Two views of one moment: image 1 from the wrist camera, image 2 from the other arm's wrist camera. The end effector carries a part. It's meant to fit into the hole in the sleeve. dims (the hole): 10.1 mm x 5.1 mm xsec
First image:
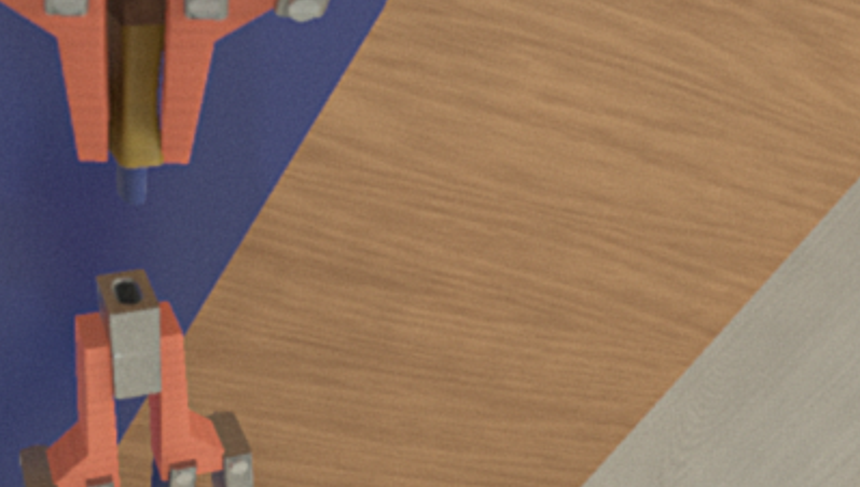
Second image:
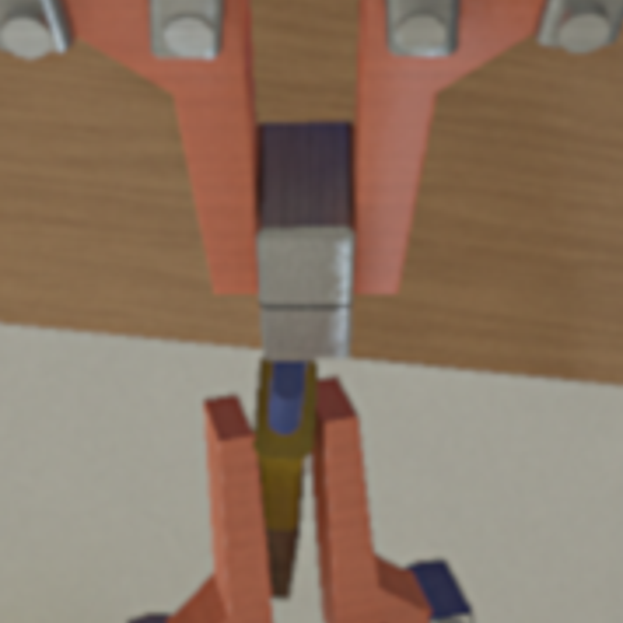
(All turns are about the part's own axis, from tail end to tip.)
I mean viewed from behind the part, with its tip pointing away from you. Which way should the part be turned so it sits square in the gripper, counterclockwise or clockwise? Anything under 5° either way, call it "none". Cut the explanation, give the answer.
Clockwise
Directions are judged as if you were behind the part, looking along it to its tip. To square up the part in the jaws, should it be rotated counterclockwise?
No
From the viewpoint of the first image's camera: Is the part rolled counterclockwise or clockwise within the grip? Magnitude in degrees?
17° counterclockwise
